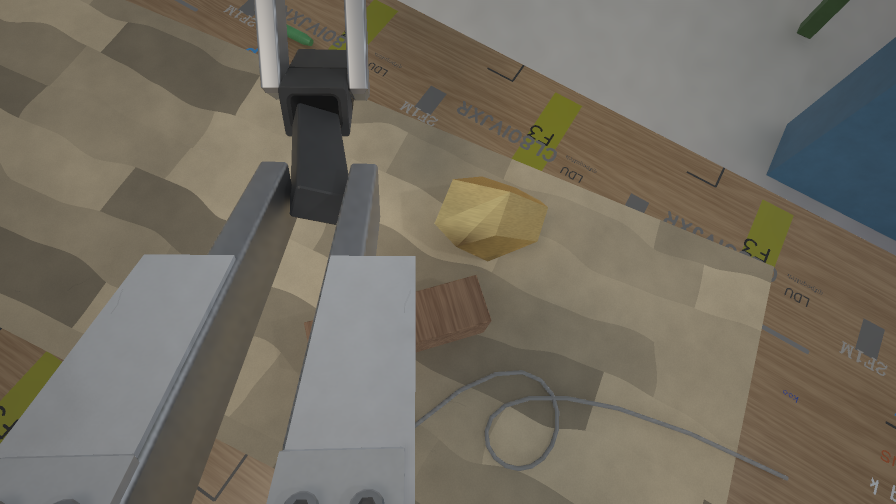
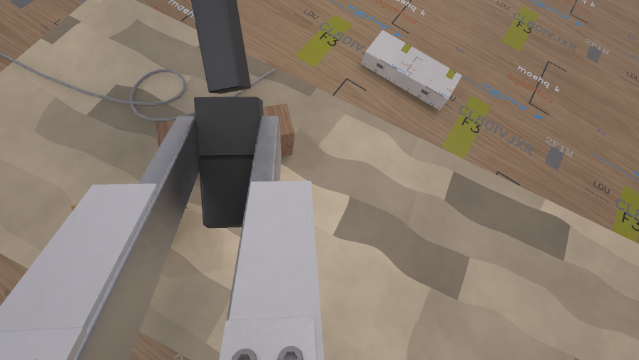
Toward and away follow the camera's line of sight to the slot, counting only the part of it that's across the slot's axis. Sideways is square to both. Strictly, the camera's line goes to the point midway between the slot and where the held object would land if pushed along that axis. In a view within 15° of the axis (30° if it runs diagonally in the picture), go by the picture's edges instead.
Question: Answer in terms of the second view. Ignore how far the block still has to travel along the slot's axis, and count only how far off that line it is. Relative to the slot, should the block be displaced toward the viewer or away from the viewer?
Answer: Toward the viewer
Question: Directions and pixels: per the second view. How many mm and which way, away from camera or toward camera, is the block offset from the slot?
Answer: 1.8 mm away from the camera.
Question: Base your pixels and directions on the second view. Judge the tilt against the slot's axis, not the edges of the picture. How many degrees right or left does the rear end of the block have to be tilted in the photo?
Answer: 7° right.
